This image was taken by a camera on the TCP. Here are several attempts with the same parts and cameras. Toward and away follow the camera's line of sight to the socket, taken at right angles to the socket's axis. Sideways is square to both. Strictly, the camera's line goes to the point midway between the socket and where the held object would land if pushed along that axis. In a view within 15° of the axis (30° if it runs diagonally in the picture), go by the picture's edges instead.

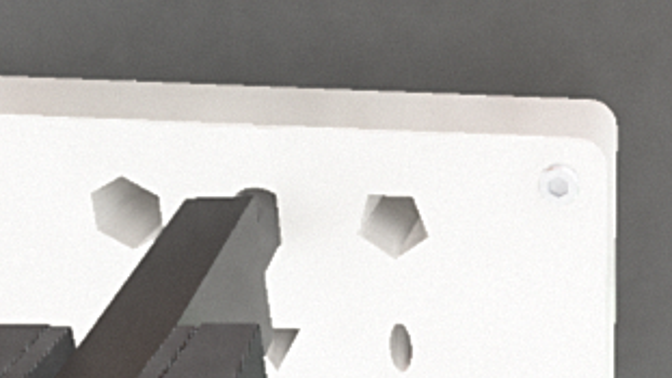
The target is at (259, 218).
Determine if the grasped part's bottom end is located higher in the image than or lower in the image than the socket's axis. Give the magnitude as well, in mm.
0.0 mm

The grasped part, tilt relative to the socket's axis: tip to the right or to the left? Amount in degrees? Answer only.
left, 6°

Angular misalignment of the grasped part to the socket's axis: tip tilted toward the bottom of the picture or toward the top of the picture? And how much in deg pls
0°

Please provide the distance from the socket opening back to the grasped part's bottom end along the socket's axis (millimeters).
0.4 mm

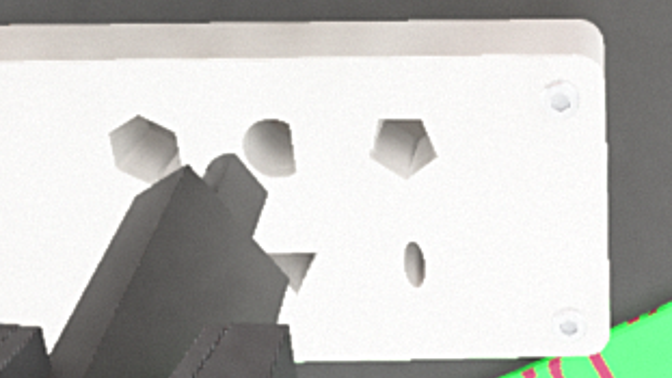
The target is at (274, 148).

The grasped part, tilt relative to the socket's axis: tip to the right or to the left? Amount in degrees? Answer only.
left, 4°

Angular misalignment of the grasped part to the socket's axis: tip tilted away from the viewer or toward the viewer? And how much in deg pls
toward, 1°

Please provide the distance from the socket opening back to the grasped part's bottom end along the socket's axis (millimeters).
12.3 mm

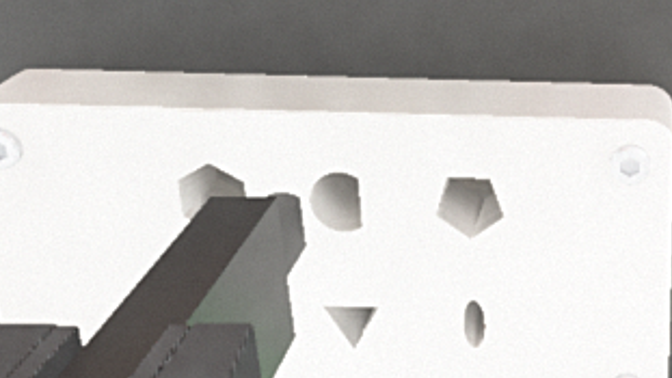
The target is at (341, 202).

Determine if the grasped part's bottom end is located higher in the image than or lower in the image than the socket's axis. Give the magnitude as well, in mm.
higher, 0.8 mm

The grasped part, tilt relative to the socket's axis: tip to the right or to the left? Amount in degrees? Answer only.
0°

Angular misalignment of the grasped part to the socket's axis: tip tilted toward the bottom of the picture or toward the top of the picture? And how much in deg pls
0°

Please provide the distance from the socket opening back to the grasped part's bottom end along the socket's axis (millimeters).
8.3 mm

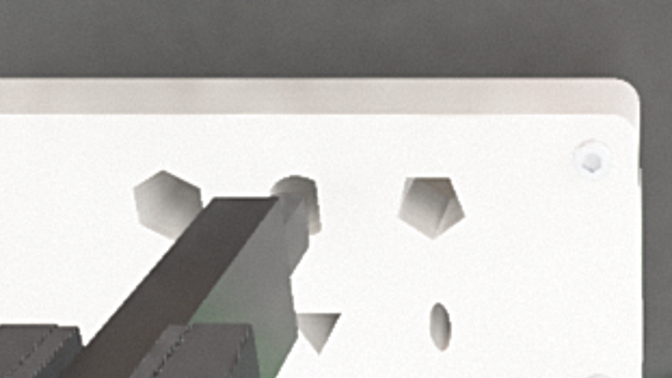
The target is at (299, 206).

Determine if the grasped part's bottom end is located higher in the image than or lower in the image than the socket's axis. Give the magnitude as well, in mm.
0.0 mm

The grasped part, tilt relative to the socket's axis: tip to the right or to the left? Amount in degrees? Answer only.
0°

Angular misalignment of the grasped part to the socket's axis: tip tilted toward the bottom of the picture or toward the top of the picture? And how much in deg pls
0°

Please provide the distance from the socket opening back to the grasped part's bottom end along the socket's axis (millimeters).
4.9 mm

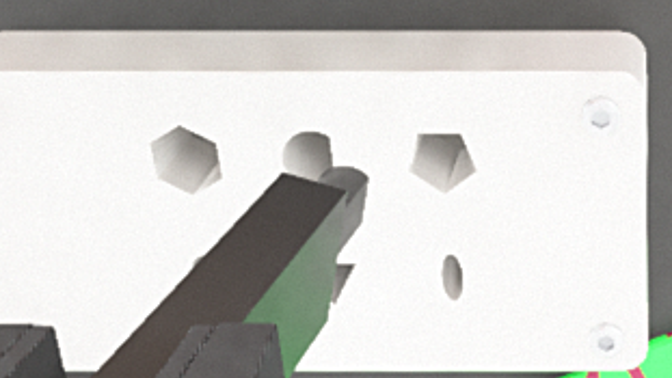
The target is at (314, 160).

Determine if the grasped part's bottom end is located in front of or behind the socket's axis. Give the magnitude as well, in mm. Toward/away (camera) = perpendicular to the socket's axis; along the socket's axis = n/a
in front, 4.0 mm

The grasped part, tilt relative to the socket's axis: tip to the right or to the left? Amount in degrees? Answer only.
right, 6°

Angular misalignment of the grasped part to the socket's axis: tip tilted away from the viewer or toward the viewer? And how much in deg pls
toward, 4°

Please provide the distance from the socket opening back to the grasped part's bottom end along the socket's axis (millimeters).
11.2 mm

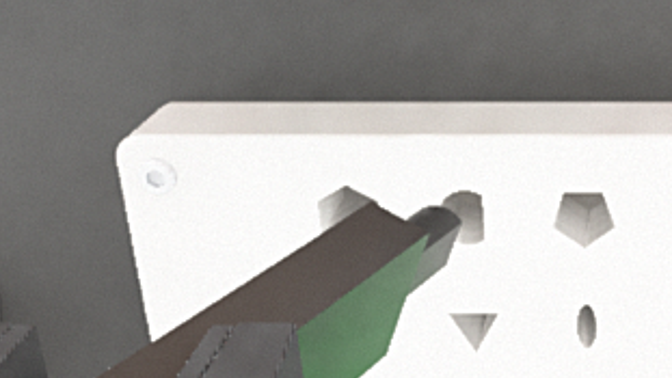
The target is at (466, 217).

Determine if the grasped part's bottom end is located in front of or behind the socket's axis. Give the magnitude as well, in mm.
in front, 7.0 mm

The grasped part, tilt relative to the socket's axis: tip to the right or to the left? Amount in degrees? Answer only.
right, 17°

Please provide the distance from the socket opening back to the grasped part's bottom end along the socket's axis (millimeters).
24.4 mm
